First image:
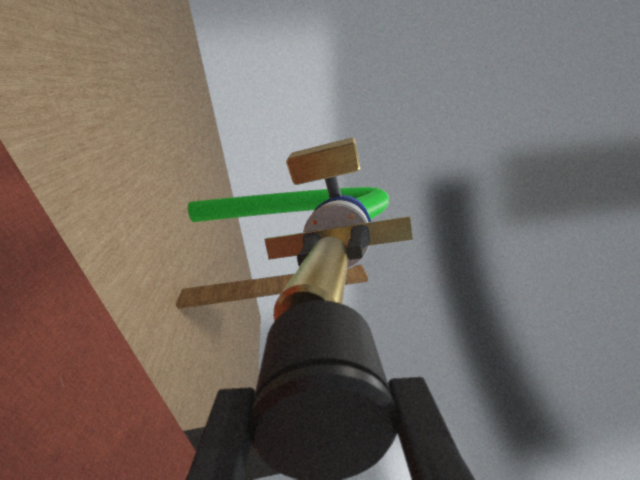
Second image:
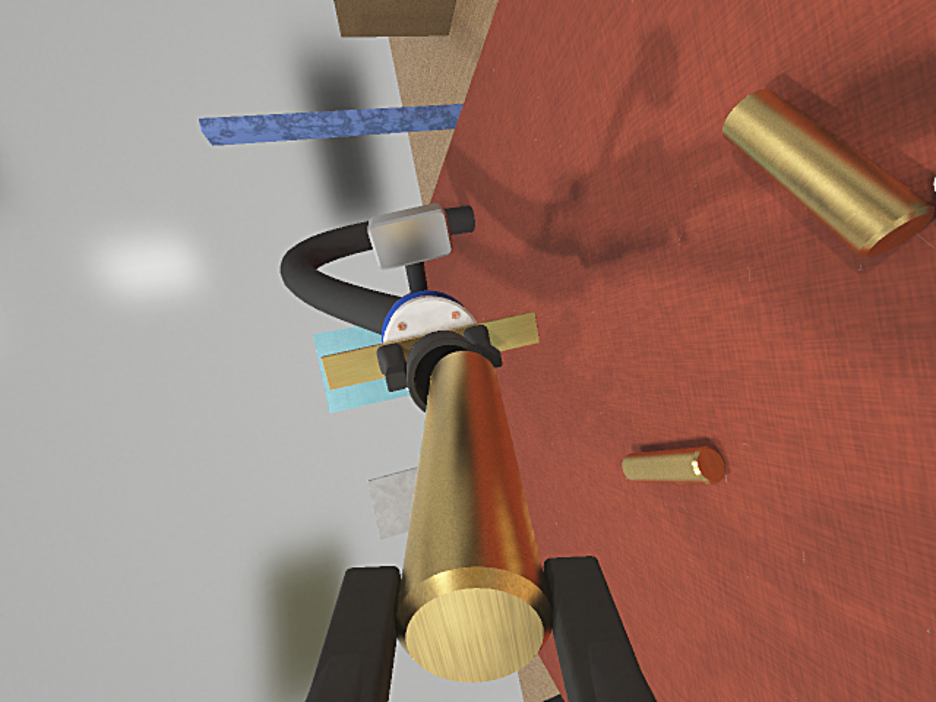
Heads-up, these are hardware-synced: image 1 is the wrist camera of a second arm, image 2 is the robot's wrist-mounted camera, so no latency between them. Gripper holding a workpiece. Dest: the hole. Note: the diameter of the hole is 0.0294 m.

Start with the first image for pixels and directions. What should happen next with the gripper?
Swing the workpiece's rear end 9.7 degrees left and 9.3 degrees closer to the camera, pivoting on its leading end. Shift the workpiece 4.9 mm right and 1.2 mm farther from the camera. Then push it straight in.
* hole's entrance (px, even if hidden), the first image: [319, 344]
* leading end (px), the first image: [305, 319]
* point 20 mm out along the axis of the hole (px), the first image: [317, 309]
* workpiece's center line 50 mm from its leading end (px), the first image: [322, 275]
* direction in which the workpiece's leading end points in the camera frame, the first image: [-0.13, 0.20, -0.97]
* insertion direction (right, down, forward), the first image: [0.04, 0.35, -0.93]
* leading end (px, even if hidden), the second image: [464, 380]
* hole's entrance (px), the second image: [449, 379]
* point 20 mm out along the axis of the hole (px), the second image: [455, 391]
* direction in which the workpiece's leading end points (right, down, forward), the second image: [-0.03, -0.35, 0.94]
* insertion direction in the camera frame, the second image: [-0.16, -0.16, 0.97]
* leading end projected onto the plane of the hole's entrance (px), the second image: [459, 373]
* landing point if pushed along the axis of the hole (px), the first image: [304, 342]
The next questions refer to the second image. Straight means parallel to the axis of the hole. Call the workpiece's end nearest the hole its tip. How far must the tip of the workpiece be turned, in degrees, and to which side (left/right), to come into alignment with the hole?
7.3 degrees, left
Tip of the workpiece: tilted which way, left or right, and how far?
7.3° to the right
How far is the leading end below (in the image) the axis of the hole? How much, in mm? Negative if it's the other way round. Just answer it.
-2.3
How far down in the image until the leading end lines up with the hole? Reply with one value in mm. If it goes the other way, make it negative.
+2.3
